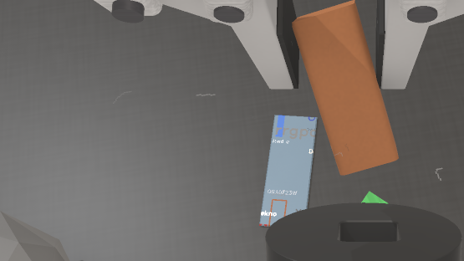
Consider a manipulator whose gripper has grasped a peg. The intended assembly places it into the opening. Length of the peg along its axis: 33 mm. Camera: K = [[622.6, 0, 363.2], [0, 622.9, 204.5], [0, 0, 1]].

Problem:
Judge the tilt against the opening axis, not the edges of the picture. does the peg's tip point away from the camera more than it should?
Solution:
yes

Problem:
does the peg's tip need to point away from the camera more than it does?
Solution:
no

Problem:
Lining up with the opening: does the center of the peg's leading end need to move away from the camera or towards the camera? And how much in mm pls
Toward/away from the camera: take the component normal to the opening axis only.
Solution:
away, 2.3 mm

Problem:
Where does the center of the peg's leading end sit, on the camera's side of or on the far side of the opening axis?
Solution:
camera's side

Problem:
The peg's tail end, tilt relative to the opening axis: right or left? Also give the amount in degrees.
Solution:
left, 16°

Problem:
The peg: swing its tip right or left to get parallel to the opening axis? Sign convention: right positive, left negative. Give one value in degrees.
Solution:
-16

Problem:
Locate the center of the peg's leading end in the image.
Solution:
[368, 159]

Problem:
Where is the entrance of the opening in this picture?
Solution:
[368, 230]

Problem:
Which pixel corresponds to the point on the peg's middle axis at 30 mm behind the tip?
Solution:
[327, 23]

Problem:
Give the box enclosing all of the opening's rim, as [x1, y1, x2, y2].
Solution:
[337, 220, 400, 241]

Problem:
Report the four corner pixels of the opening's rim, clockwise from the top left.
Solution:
[340, 220], [397, 220], [400, 241], [337, 241]

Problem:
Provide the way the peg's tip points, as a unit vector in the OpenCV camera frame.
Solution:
[0.28, 0.89, 0.35]

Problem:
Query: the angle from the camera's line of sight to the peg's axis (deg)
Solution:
73°

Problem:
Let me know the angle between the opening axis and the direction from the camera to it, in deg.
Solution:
70°

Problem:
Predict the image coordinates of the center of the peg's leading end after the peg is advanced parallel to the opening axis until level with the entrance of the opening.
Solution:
[368, 233]
